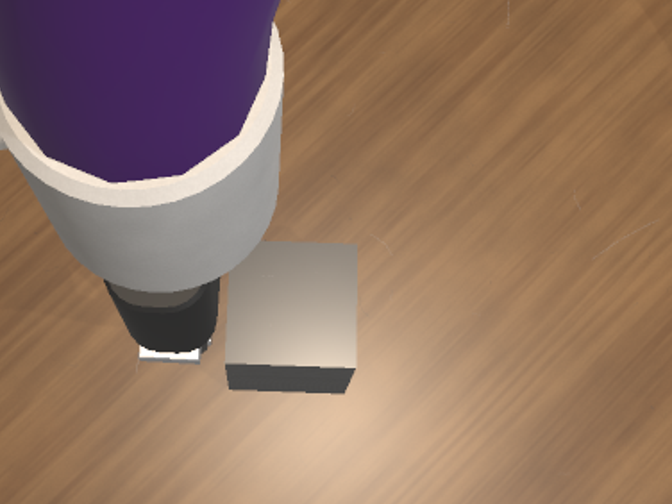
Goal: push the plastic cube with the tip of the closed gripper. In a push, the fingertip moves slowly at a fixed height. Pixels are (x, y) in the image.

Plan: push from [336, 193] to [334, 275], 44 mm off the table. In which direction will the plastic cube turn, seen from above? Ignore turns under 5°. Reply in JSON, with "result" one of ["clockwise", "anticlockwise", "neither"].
{"result": "clockwise"}
